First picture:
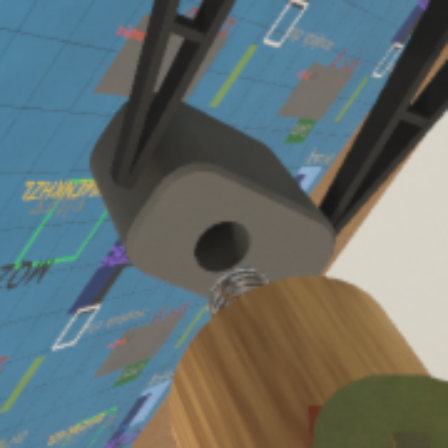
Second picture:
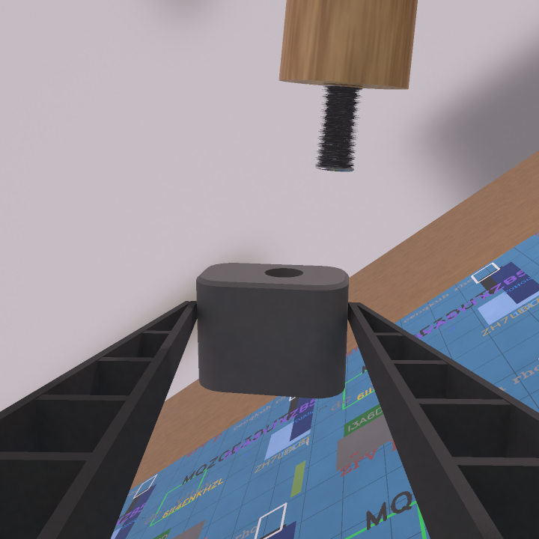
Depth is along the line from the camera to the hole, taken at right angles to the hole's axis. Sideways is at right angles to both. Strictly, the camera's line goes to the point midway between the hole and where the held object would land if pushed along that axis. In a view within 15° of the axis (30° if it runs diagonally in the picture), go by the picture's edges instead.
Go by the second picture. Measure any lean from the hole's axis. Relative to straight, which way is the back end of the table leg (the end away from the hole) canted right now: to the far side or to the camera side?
Camera side

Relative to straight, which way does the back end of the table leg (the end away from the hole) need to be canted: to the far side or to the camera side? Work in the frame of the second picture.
Far side

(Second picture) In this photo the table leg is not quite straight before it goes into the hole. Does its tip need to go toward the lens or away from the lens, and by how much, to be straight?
Toward the lens, 2°

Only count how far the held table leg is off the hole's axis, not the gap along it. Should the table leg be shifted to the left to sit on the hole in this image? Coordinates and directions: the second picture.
Yes

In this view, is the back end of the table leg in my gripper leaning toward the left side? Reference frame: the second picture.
No

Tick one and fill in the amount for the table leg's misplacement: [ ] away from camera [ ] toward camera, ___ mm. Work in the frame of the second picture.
Toward camera, 6.2 mm

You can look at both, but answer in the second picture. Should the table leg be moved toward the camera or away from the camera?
away from the camera

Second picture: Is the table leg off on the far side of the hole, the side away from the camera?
No
